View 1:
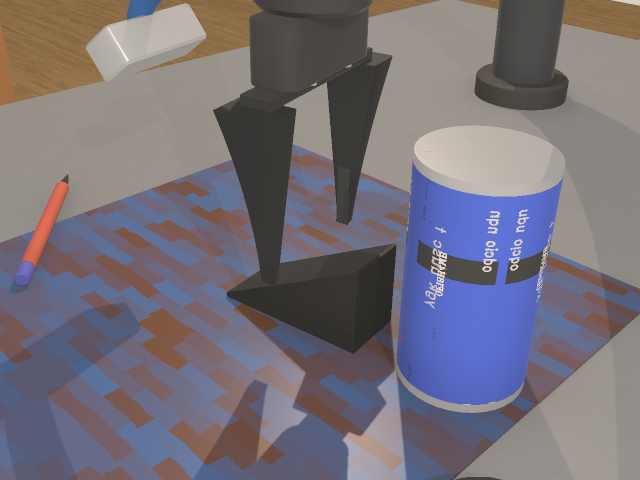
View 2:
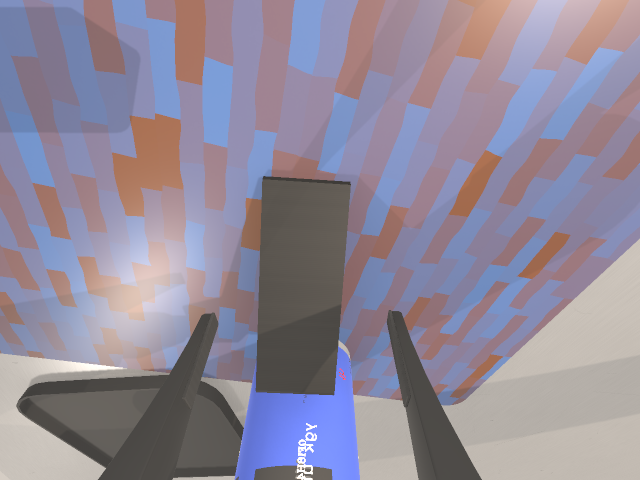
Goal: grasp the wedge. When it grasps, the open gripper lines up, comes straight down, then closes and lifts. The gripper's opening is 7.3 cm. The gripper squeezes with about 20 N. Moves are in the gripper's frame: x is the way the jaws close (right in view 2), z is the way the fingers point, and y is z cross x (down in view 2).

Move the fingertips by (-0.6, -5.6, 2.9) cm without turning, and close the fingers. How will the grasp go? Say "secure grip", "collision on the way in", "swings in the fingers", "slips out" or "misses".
misses

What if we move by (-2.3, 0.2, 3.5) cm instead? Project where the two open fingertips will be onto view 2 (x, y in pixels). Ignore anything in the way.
(192, 266) and (331, 264)

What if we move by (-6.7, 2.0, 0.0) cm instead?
(85, 346) and (239, 344)

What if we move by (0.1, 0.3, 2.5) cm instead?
(232, 280) and (379, 278)

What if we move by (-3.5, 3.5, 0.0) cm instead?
(164, 363) and (310, 361)

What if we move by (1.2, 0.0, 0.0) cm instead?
(245, 317) and (416, 315)

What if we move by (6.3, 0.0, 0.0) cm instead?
(364, 316) and (538, 313)

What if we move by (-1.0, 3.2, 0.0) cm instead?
(210, 359) and (359, 357)

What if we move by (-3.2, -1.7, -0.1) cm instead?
(125, 293) and (310, 290)
